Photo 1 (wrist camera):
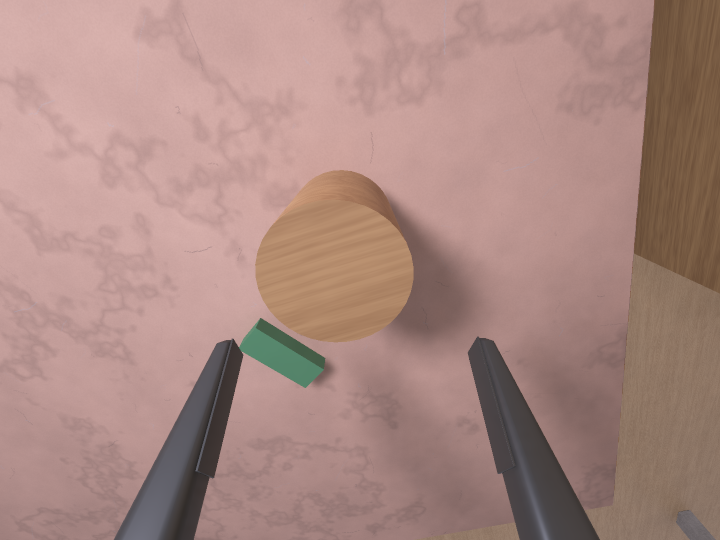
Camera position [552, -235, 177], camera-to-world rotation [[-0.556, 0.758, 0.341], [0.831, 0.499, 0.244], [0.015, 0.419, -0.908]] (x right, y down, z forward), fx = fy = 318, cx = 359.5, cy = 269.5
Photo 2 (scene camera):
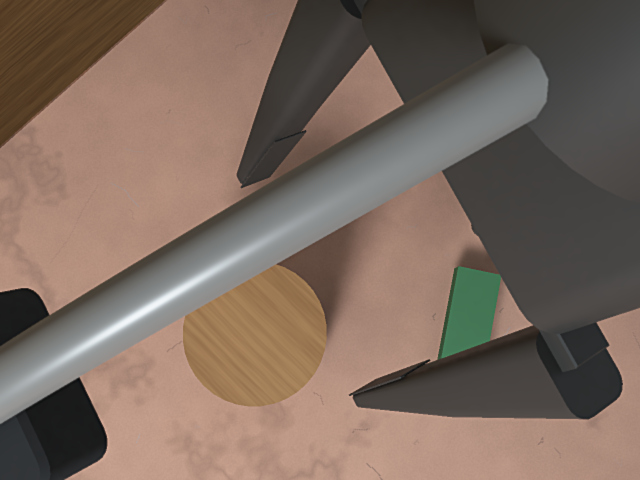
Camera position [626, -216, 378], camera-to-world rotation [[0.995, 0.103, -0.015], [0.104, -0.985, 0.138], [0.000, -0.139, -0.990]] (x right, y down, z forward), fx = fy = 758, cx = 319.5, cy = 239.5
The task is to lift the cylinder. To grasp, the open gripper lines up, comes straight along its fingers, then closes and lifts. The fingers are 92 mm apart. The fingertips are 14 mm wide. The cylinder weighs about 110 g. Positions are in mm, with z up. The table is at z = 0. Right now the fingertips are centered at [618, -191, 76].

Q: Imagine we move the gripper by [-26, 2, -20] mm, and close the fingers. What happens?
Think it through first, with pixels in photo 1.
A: Open fingertips: [286, 277] and [502, 275]
Their height above the table: 56 mm
Way in: a finger hits the cylinder at [280, 320].
Answer: A finger hits the cylinder on the way in.
